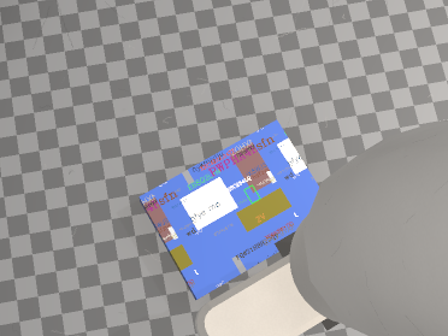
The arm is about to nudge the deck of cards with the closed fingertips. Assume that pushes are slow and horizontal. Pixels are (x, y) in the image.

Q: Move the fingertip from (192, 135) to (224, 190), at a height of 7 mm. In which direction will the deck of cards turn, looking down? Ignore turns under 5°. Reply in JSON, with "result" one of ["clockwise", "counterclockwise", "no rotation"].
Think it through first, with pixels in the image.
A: In the image, it goes mostly down.
The center of mass is at (236, 209).
The push's line passes through the center of mass.
Pushing down, through the center of mass, slides it with almost no turn.
Answer: {"result": "no rotation"}
